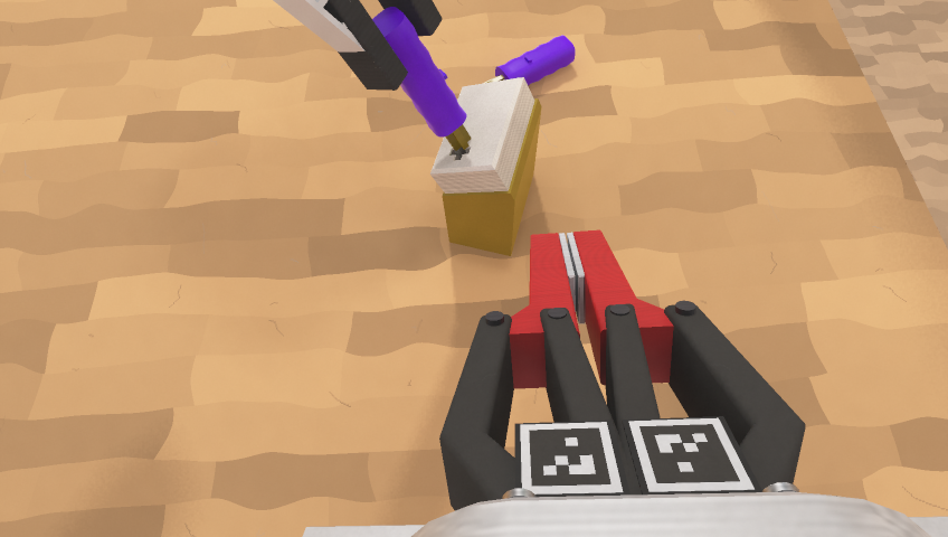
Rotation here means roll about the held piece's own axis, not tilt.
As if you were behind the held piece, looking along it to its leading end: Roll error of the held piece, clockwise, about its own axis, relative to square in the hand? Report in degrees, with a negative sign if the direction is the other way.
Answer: 29

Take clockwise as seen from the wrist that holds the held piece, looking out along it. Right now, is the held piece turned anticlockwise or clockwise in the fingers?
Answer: clockwise

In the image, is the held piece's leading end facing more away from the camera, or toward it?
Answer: away
